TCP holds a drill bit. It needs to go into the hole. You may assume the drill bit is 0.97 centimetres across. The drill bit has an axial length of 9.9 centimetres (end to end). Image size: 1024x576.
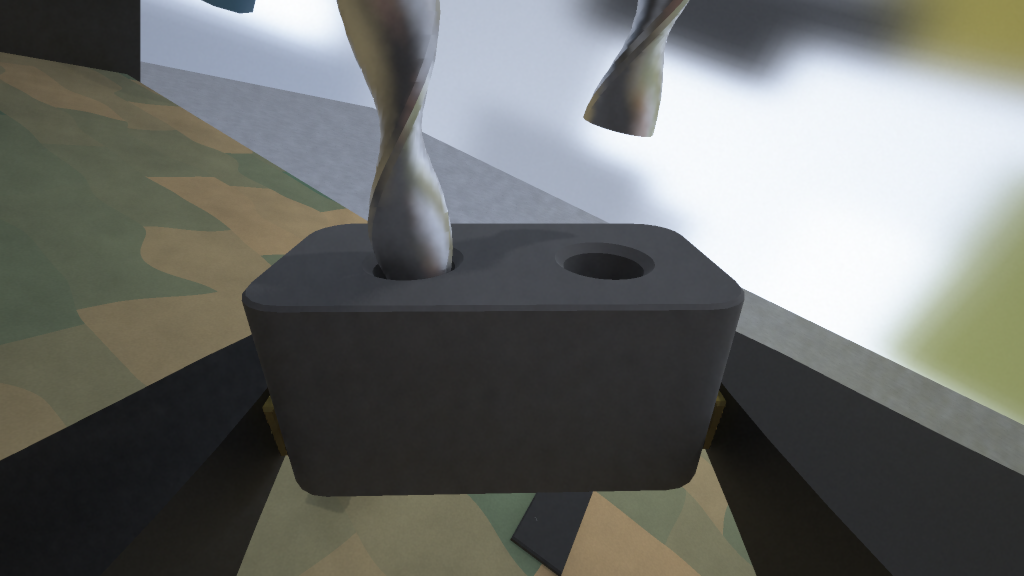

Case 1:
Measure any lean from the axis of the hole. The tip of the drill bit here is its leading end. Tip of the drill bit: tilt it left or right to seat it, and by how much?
Right by 12.3°
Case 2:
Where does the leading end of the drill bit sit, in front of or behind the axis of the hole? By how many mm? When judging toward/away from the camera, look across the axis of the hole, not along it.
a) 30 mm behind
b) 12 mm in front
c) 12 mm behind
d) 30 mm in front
c
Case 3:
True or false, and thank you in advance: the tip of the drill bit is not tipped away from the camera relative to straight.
False
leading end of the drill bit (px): (617, 126)
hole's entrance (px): (603, 259)
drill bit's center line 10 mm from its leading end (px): (645, 43)
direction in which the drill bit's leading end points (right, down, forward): [-0.16, 0.72, 0.68]
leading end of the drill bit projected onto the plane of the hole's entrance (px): (606, 229)
